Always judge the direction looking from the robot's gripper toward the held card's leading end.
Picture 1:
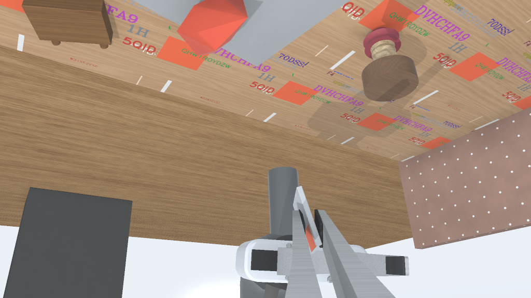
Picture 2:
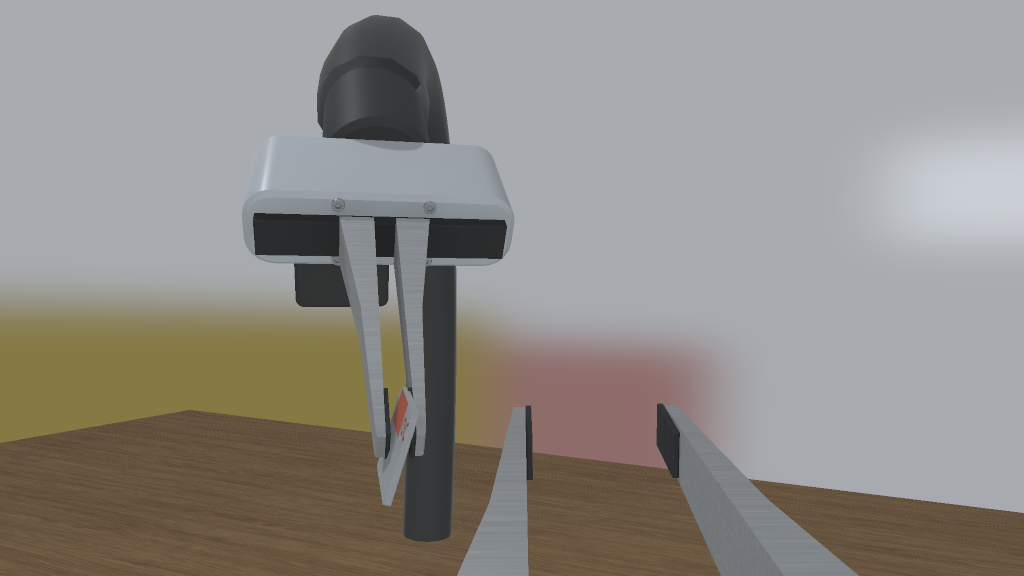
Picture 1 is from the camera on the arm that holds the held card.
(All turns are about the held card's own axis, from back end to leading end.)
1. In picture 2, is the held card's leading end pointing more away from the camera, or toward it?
toward

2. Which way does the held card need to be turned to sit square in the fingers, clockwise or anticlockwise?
clockwise

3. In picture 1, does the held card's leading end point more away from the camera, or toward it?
away

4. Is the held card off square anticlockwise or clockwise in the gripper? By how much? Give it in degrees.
17 degrees anticlockwise
